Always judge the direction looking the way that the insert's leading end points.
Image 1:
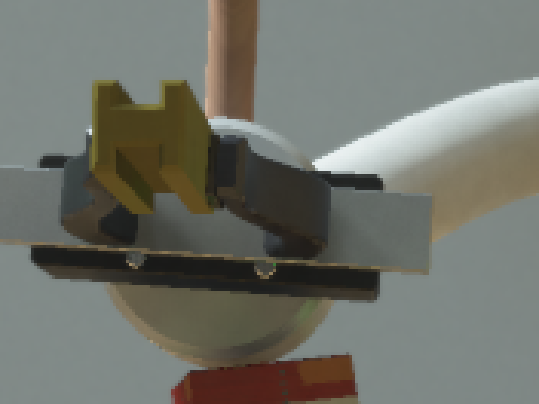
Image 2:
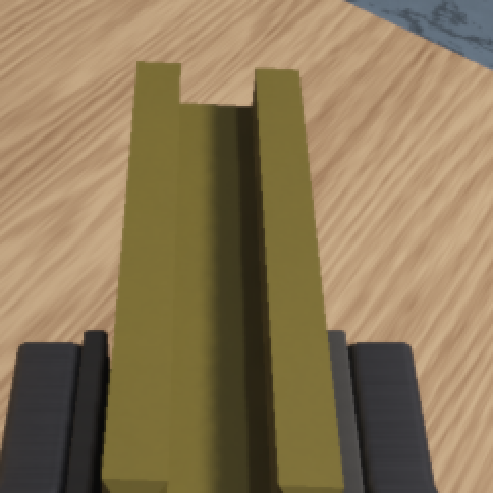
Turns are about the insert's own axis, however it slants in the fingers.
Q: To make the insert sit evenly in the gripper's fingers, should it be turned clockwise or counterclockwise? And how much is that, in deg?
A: Counterclockwise, 4 degrees
